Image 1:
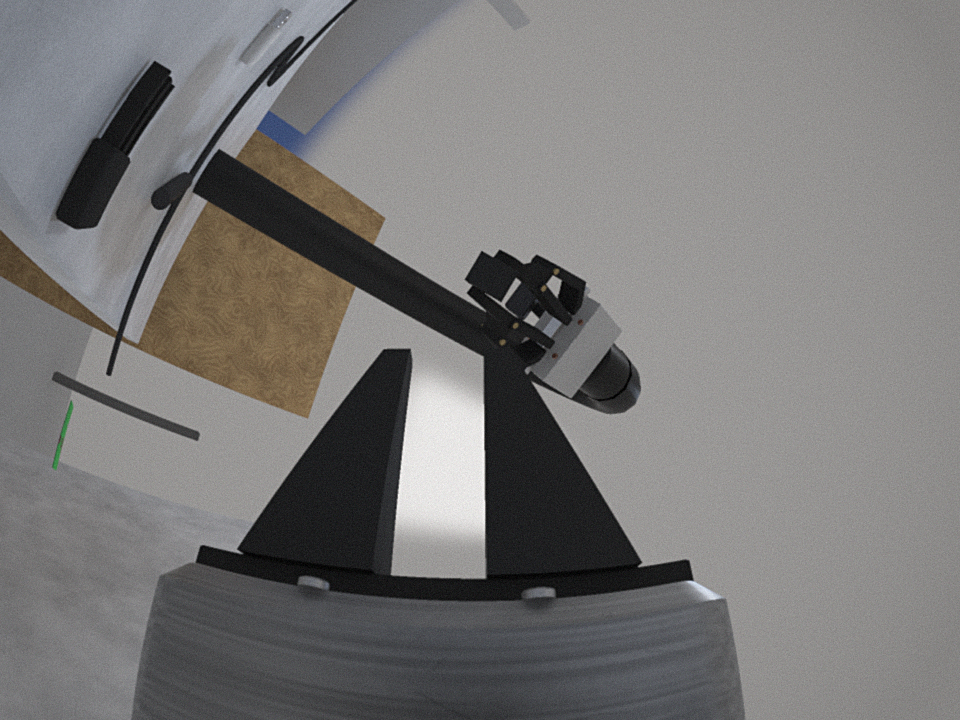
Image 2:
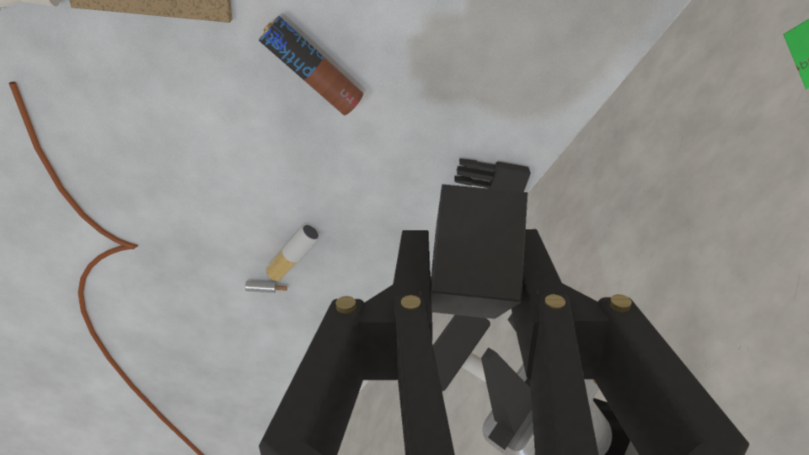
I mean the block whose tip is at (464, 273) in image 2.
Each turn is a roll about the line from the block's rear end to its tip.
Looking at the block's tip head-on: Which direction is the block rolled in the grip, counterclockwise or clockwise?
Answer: counterclockwise

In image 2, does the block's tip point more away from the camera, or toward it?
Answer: away

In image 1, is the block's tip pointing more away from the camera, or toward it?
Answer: toward
